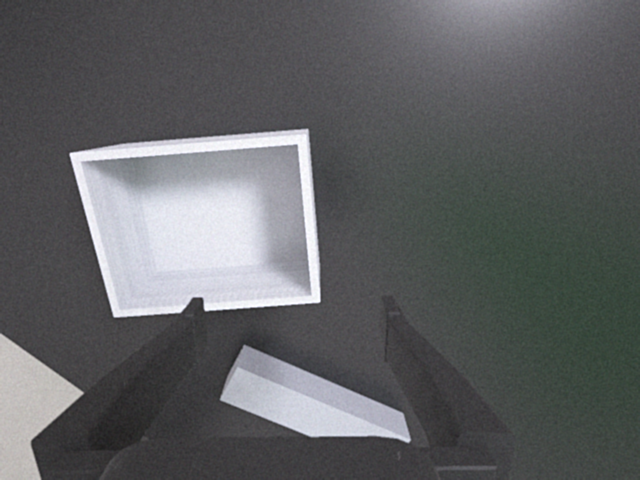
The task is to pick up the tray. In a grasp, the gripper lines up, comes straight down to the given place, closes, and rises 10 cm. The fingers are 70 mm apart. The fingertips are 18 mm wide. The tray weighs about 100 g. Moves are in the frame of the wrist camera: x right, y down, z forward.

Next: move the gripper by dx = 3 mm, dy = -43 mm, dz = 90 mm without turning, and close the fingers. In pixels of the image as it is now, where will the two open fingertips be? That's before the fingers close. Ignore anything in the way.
(251, 223) and (362, 222)

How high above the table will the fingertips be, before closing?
9 mm

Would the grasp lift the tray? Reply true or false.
true

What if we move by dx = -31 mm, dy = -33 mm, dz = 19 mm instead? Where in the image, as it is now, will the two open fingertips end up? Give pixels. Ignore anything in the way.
(149, 239) and (304, 238)

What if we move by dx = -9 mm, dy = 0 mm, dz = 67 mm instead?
(224, 296) and (346, 295)

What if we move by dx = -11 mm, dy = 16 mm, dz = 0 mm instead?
(180, 360) and (353, 359)

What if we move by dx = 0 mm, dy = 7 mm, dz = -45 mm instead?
(160, 376) and (403, 374)
